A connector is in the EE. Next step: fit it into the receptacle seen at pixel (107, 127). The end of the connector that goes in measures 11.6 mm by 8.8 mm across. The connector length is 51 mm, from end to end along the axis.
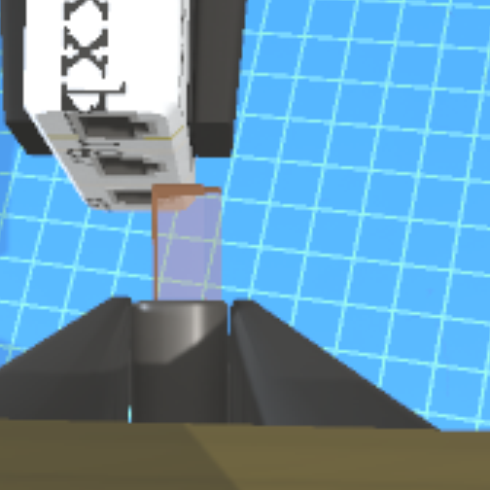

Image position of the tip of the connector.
(179,190)
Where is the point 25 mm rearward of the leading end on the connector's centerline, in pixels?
(180,378)
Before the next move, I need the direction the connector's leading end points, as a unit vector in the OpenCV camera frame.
[0.00, -1.00, 0.03]
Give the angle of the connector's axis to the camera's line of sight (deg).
81°
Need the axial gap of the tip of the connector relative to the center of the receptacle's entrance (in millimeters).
10 mm
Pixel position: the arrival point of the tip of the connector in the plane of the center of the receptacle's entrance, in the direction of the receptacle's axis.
(181,114)
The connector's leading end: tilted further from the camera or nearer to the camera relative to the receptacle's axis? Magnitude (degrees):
Nearer, 3°
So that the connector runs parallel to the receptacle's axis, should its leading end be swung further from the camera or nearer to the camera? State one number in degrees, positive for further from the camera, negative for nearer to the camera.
3
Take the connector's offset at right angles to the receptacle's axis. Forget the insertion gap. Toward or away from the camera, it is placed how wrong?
Too much toward the camera
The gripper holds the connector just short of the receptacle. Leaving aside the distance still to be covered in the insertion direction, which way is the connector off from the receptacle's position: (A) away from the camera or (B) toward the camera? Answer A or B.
B
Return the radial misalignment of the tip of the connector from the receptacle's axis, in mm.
13 mm
